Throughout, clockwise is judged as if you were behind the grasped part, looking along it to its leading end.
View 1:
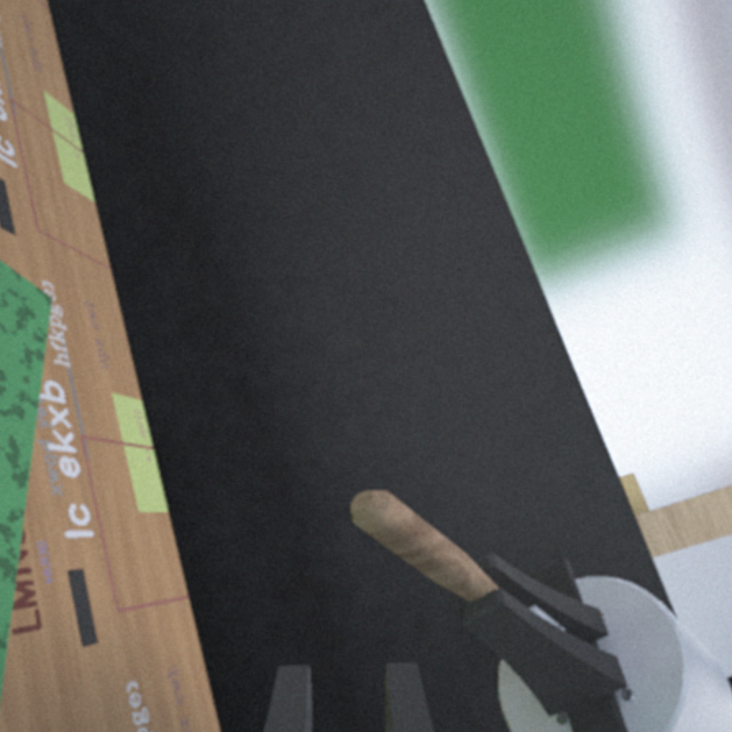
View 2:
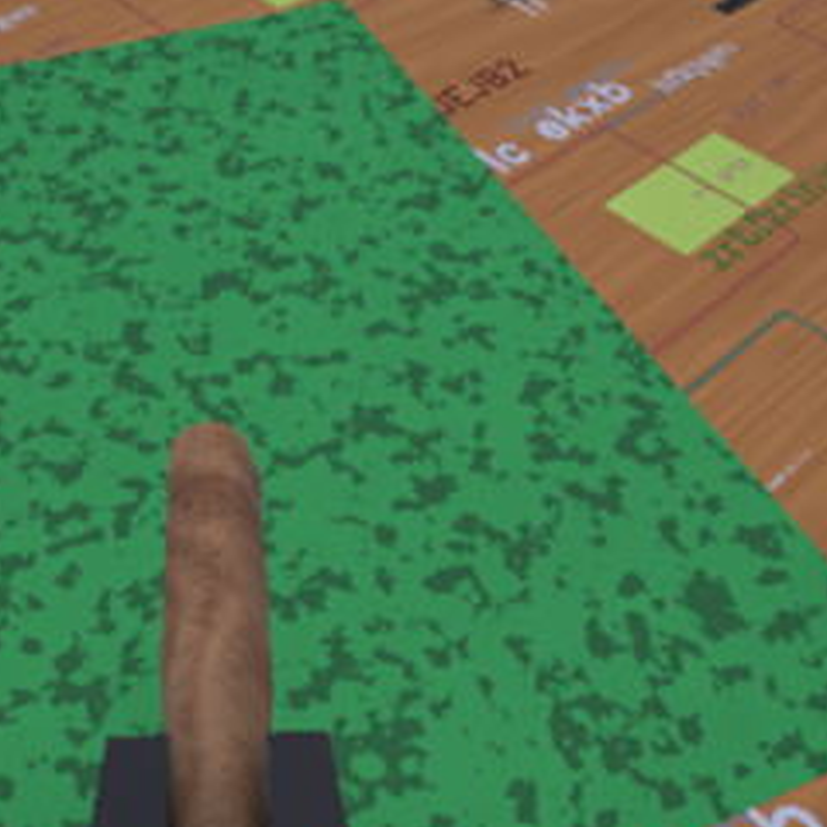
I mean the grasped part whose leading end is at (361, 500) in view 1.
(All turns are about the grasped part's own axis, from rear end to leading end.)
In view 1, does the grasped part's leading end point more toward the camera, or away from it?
toward

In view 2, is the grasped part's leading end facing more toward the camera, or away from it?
away

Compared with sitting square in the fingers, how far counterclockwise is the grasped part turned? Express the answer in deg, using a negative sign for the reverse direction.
19

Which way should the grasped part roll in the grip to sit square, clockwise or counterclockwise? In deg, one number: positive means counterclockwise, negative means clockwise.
-19
